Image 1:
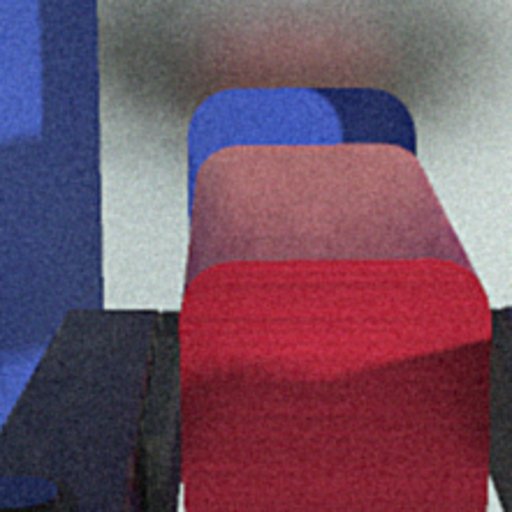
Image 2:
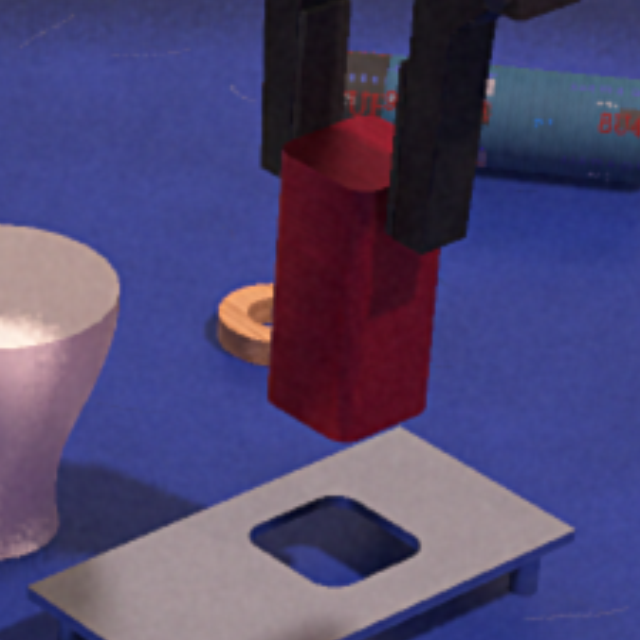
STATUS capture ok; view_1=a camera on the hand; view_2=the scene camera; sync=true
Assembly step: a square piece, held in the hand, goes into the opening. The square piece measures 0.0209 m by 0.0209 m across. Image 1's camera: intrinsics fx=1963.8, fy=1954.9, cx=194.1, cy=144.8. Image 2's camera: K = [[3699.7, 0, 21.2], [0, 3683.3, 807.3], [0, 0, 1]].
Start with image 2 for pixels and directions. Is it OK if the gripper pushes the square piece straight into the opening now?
Yes. It's lined up and straight, so slide it straight in.
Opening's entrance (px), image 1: [302, 200]
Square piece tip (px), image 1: [311, 257]
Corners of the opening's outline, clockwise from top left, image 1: [186, 89], [416, 86], [415, 310], [189, 311]
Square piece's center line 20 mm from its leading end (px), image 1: [320, 313]
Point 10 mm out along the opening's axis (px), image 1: [304, 219]
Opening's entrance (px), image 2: [334, 540]
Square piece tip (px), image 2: [346, 401]
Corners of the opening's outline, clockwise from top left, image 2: [236, 533], [338, 489], [434, 547], [331, 594]
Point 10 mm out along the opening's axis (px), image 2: [338, 490]
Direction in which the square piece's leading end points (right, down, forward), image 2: [-0.01, 0.80, 0.60]
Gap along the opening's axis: 27.3 mm
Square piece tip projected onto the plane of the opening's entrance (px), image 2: [335, 540]
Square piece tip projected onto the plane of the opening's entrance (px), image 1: [302, 199]
